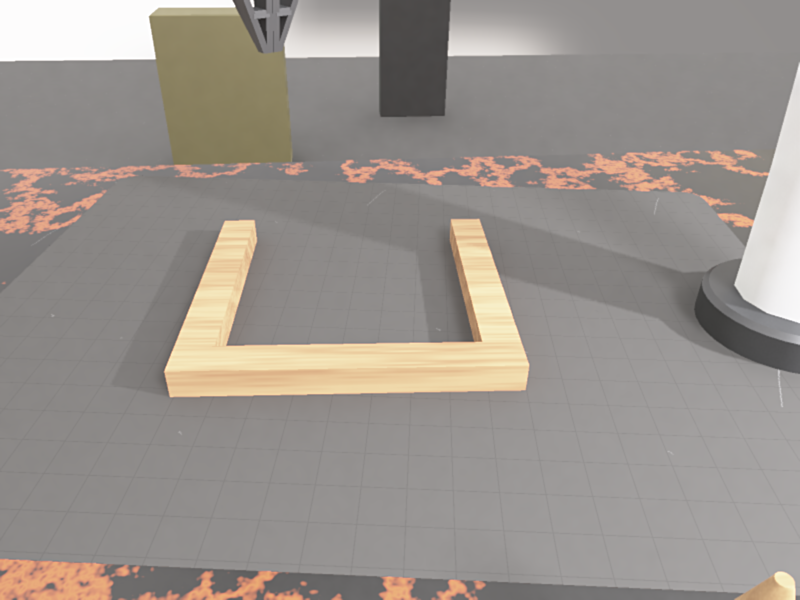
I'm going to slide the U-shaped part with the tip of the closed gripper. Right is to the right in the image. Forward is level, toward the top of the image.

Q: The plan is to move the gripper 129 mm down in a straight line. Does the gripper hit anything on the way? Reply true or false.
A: false
